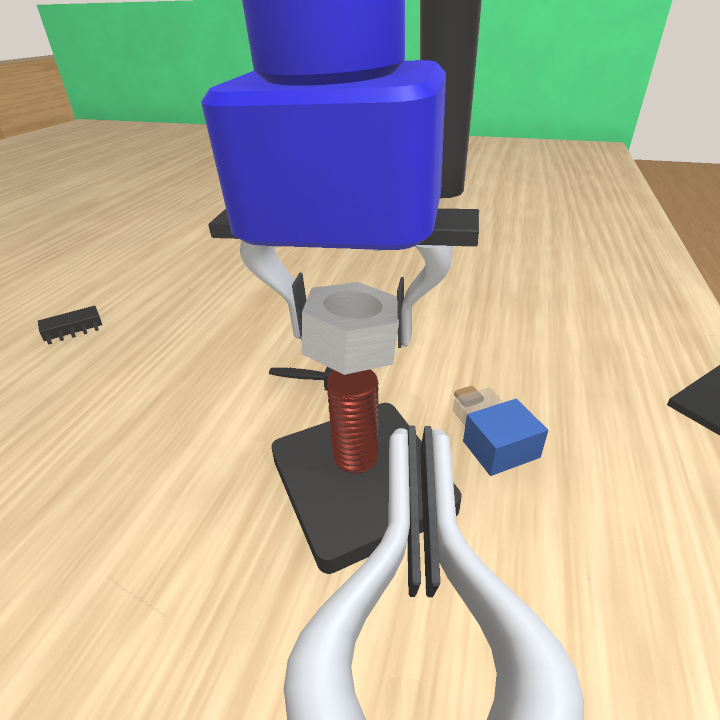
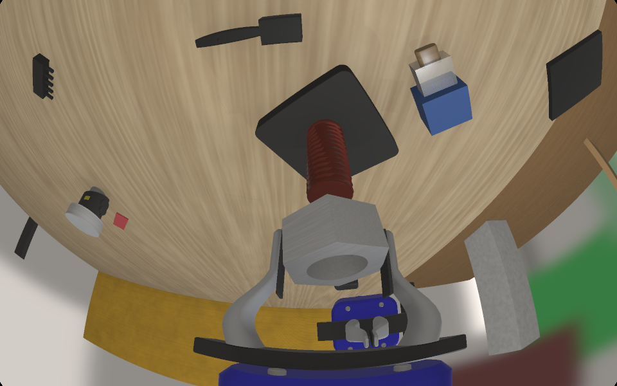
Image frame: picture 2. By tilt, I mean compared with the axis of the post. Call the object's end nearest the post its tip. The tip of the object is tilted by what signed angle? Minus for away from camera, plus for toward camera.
-4°
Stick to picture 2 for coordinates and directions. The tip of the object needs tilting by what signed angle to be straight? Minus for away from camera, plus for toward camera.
+4°
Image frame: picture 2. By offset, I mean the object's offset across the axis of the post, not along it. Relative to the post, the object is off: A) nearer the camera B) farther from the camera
A
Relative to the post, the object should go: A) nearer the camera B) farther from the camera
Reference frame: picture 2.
B
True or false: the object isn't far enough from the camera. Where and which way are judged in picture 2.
True
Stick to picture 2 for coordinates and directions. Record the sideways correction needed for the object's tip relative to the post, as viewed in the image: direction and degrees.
Right, 5°
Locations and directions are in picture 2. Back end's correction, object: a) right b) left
b
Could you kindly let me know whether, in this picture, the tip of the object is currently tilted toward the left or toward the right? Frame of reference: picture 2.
The tip is tilted toward the left.
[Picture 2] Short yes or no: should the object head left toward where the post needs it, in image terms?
No
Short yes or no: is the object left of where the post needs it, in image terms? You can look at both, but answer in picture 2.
Yes
